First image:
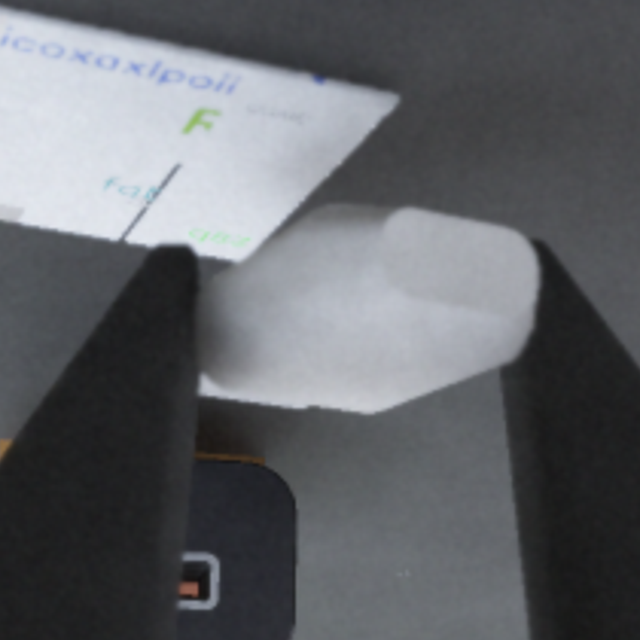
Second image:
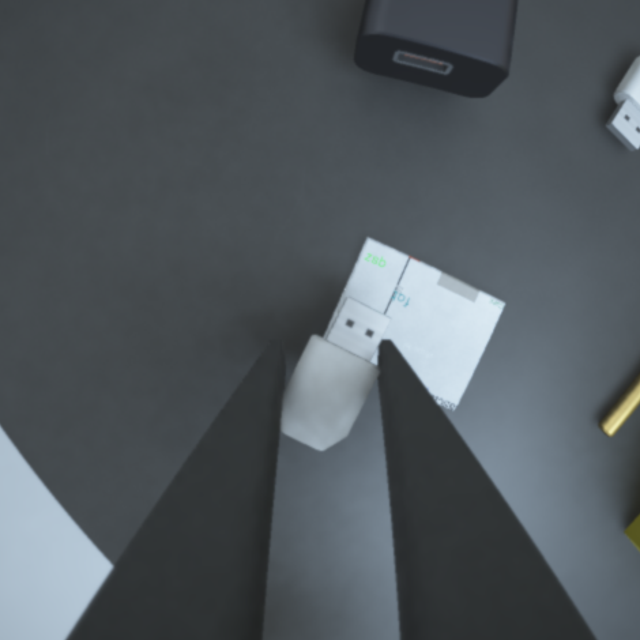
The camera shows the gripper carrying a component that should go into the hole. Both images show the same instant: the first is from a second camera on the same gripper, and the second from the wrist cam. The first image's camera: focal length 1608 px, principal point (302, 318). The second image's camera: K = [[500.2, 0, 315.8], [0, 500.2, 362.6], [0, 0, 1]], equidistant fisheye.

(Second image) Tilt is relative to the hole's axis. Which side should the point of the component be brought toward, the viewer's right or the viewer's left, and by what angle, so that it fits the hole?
The viewer's left, 14°
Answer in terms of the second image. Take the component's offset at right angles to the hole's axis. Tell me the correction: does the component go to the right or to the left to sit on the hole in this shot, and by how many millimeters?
To the right, 0.9 millimeters
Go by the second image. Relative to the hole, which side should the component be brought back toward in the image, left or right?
Right
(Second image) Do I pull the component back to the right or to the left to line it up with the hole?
right
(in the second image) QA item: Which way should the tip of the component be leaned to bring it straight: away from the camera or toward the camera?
The tip should be leaned 7° toward the camera.
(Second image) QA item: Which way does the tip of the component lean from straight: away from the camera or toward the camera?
The tip leans 7° away from the camera.
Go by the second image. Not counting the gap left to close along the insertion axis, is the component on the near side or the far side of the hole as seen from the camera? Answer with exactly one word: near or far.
far
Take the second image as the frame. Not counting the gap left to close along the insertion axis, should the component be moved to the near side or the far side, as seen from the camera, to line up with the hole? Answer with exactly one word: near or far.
near
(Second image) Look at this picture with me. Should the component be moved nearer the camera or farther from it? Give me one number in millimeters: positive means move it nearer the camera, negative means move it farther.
+4.9 mm
